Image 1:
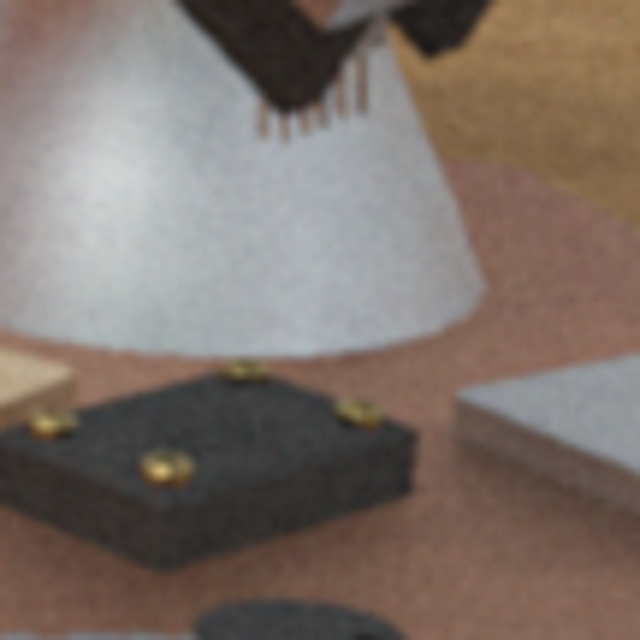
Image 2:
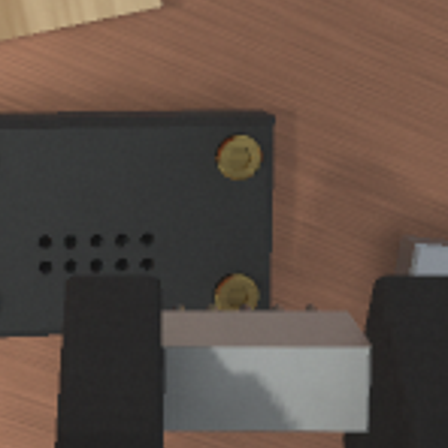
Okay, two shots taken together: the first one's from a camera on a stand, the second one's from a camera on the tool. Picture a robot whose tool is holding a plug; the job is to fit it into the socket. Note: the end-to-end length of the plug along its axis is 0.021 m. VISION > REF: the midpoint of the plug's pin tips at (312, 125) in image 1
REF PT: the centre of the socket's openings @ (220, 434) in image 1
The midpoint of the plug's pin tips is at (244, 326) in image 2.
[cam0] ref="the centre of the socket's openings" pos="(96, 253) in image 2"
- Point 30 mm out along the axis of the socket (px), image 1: (243, 205)
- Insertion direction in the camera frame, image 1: [-0.05, 0.94, 0.33]
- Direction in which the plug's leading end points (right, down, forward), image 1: [0.06, 0.91, 0.40]
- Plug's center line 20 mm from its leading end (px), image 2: (264, 385)
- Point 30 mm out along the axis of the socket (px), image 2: (122, 310)
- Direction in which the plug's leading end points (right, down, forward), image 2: [0.00, -0.18, 0.98]
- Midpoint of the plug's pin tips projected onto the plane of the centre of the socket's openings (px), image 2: (182, 250)
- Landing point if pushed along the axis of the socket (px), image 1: (282, 416)
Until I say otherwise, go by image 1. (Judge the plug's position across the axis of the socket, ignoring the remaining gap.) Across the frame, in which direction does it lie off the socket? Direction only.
right
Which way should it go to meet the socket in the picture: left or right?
Left
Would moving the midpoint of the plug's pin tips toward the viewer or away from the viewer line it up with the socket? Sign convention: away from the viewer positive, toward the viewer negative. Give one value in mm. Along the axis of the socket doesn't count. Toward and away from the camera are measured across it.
-9.3
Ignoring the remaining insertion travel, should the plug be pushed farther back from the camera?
No.
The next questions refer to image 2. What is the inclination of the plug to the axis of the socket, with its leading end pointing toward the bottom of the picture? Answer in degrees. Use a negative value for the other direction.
+1
